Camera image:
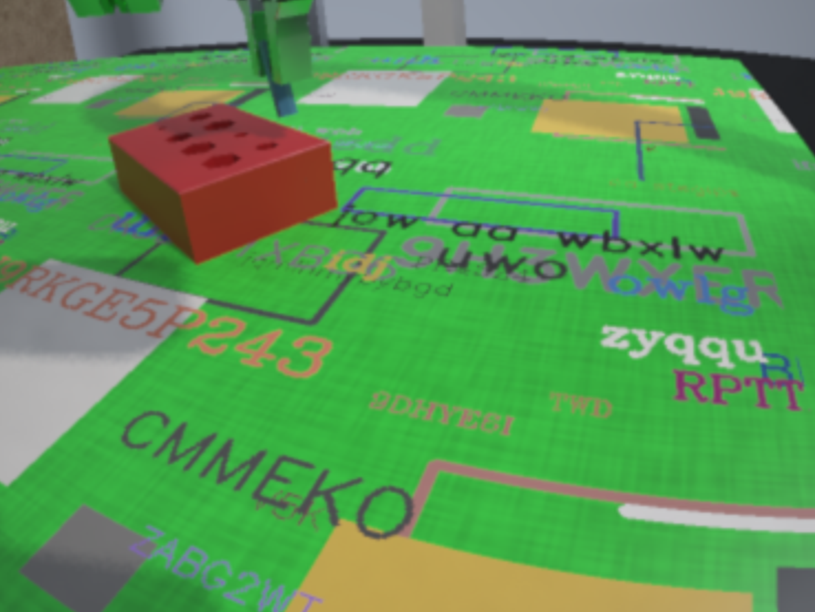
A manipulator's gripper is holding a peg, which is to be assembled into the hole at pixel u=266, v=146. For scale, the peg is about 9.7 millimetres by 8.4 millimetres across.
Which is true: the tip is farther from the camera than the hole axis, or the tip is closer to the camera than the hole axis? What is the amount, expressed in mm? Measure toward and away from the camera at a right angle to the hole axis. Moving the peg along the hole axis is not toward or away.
Can't tell exactly from this view: probably between 1.0 mm closer and 12.0 mm farther. I'd look again from closer, or from another side.
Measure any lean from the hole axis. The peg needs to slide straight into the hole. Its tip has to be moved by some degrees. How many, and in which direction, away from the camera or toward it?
14 degrees, away from the camera.
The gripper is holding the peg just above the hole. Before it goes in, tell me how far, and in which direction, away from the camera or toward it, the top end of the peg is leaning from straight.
14 degrees, away from the camera
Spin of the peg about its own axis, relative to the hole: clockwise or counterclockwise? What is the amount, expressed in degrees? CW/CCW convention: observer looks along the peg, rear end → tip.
Unclear from this view: probably between 47° clockwise and 1° counterclockwise. A closer look or another angle would help.
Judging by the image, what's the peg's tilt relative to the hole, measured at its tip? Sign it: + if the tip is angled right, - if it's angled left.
7°
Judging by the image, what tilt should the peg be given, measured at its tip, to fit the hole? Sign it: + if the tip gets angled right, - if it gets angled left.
-7°
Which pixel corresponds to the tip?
(287, 115)
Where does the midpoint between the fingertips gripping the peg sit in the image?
(282, 75)
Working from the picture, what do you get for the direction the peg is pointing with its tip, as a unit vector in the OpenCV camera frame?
[0.25, 0.95, 0.17]
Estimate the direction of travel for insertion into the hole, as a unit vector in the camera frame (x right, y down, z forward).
[0.11, 0.91, 0.40]
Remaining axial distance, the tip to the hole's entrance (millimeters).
12.2 mm
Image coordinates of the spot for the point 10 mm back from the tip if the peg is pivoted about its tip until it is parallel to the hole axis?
(285, 94)
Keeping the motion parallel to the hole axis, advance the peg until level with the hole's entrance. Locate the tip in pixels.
(291, 140)
